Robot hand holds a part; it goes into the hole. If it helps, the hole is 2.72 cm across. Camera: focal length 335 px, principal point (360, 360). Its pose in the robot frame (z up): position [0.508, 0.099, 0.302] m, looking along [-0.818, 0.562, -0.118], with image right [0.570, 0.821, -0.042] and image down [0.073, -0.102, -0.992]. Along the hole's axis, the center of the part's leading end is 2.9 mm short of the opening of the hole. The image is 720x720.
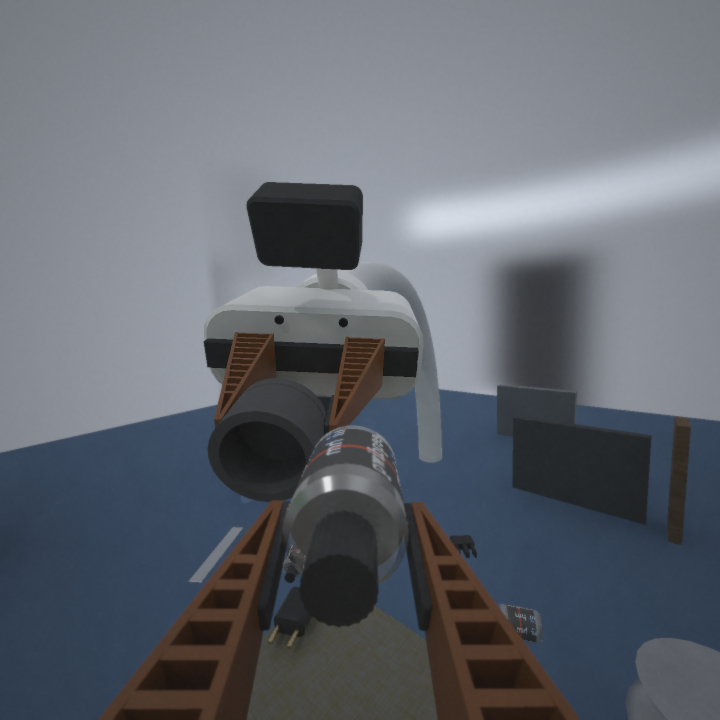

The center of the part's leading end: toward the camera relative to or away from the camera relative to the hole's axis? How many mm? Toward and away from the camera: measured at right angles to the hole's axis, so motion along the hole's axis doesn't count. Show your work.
Leading end at (353, 464), hole at (262, 459)
Gap along the axis ≈ 2.9 mm
Pushed straight in, it lands at (353, 458)
Its miss has a component of 25.1 px toward the camera
Scale that way ≈ 2.64 px/mm
Offset = 25.1 / 2.64 = 9.5 mm
Answer: 9.5 mm toward
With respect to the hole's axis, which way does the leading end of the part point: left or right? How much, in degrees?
4 degrees right
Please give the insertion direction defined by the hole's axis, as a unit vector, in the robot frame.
[-0.76, 0.60, 0.25]
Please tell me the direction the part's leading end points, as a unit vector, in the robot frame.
[-0.80, 0.59, -0.01]
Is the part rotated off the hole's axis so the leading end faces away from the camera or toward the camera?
away
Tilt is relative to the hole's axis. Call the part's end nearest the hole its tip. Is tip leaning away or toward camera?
away
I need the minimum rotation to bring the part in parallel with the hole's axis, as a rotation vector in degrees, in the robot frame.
[9, 12, -2]
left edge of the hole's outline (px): (219, 447)
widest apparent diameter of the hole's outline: 89 px
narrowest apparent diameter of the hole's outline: 69 px
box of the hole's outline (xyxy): [218, 421, 305, 493]
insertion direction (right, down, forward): [0.04, -0.37, 0.93]
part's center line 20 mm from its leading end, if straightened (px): (348, 519)
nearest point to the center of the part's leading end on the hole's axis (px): (259, 465)
